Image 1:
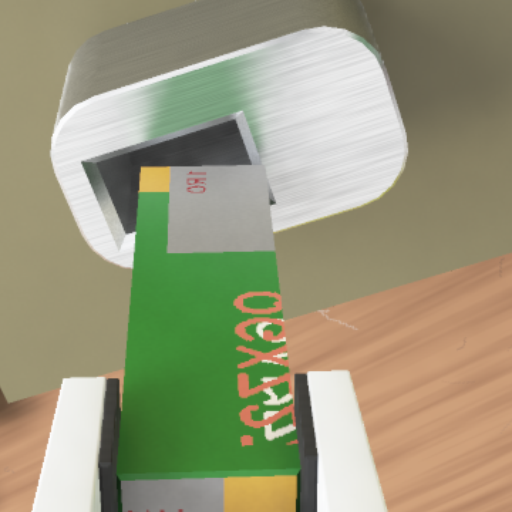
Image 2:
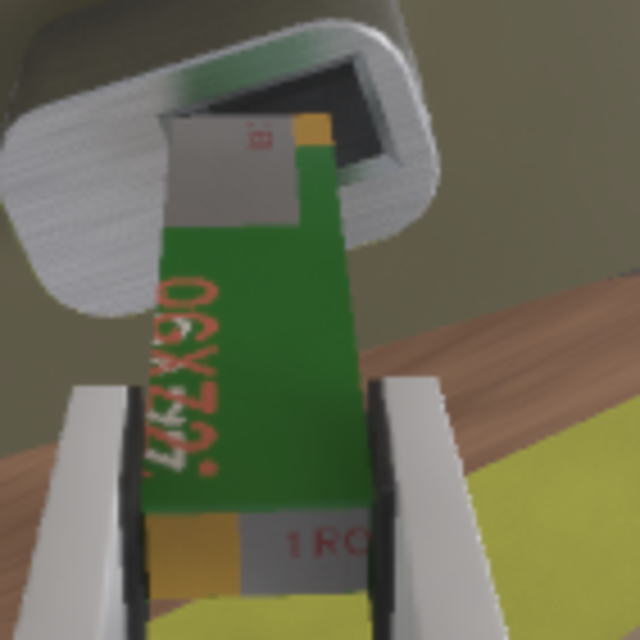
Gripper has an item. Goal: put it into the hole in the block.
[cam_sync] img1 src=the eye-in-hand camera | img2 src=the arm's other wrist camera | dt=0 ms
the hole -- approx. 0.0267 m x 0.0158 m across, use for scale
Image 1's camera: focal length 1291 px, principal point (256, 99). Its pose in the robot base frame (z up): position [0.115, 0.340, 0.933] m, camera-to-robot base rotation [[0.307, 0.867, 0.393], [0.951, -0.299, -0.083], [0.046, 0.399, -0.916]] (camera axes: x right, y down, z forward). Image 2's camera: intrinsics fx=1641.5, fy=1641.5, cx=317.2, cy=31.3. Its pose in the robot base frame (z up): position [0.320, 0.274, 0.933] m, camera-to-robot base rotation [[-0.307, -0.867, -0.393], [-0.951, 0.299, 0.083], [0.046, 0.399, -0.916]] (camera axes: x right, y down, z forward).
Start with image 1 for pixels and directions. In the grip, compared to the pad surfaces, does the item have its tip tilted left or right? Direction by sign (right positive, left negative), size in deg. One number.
0
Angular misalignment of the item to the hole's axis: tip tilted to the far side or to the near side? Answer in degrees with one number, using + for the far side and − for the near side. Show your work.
If it were straight, the item would be seen about 28° from end-on
It's seen about 28° from end-on
Its rear end leans 28 - 28 = 0°
So: 0
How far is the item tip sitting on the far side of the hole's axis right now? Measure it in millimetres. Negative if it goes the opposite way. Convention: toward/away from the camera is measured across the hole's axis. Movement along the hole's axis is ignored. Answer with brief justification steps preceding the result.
Image 1: tip at (203, 192), hole at (179, 182)
Image 2: tip at (251, 149), hole at (281, 141)
Let g be the gap along the axis, d the offset away from image 1's camera, and s the offset to the right in image 1
s ≈ 4.3 mm
In image 1 it looks 1.7 mm out along the axis: 0.46 g + 0.89 d - 0.02 s = 1.7
In image 2 it looks 0.8 mm out along the axis: 0.46 g - 0.89 d - 0.05 s = 0.8
Solving: g = 3.0 mm, d = 0.4 mm
So: 0.4
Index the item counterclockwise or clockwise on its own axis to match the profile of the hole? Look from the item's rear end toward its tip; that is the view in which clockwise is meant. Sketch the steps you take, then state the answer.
Across its tip, its midline runs from (145, 193) to (261, 191)
Matched to the hole, that would run from (148, 209) to (259, 175)
So it's rolled about 18° clockwise
So: Counterclockwise
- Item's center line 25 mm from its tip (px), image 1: (204, 264)
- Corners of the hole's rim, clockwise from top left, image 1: (95, 167), (235, 123), (262, 197), (125, 240)
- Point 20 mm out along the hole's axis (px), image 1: (178, 237)
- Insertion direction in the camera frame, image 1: [-0.05, -0.40, 0.92]
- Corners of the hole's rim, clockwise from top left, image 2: (174, 122), (353, 66), (386, 160), (211, 214)
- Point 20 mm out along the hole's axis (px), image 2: (285, 211)
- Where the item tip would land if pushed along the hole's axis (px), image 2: (250, 139)
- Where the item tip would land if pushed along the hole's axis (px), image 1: (203, 184)
